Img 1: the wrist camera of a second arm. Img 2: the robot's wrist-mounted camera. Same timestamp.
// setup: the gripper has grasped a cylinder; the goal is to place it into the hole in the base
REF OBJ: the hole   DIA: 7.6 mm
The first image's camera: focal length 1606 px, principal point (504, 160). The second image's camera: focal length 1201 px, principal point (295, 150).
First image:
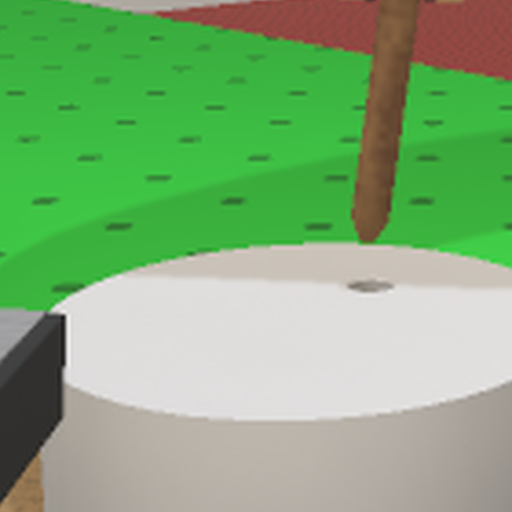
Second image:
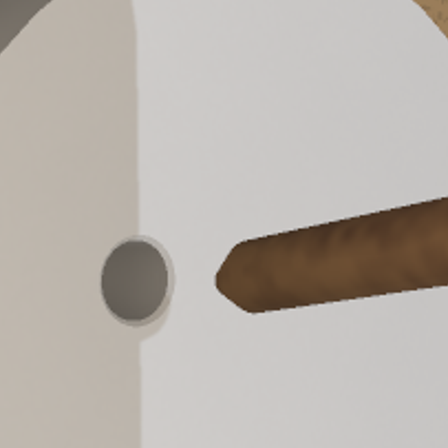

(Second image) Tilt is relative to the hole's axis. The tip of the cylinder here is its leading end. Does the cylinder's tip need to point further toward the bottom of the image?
No
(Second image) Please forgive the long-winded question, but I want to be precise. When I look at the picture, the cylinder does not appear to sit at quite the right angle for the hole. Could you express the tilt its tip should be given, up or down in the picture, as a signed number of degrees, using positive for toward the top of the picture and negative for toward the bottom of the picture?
+8°
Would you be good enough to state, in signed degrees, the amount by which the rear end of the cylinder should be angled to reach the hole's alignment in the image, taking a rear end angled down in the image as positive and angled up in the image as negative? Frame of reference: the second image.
+8°
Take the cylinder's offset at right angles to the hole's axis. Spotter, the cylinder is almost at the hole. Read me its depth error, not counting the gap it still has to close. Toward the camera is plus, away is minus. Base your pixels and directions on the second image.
-3 mm
